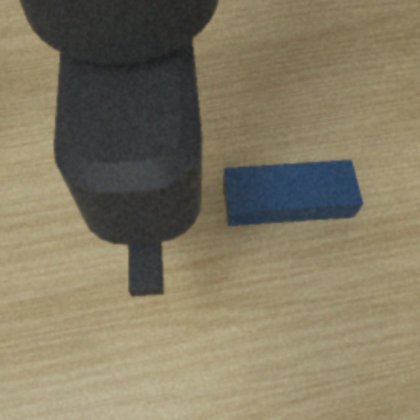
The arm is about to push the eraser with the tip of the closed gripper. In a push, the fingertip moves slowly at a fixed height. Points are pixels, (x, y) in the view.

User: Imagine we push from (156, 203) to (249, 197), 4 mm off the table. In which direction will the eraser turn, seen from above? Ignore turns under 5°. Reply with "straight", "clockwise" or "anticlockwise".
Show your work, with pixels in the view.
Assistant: In the view, it goes mostly right.
The center of mass is at (289, 192).
The push's line passes through the center of mass.
Pushing right, through the center of mass, slides it with almost no turn.
Answer: straight
